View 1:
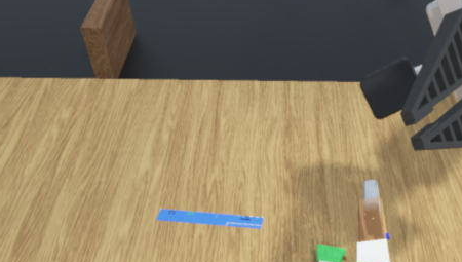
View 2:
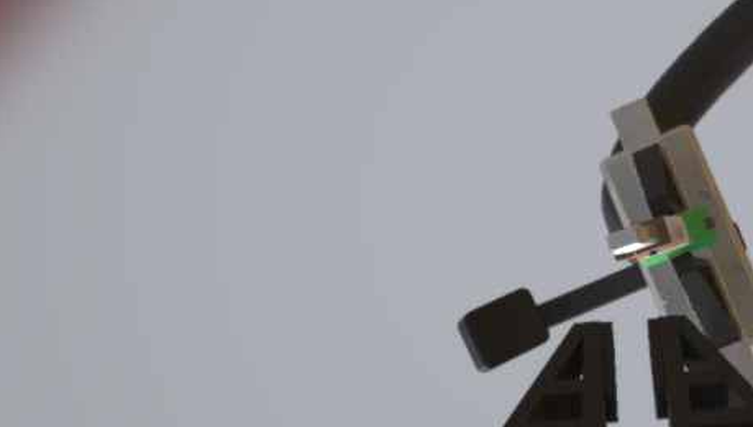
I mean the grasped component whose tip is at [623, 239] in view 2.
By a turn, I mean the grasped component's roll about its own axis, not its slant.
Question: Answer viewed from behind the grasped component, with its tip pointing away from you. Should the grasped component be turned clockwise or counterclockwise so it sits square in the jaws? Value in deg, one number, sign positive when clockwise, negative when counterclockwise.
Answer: 4
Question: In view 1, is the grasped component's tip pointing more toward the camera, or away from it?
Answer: away
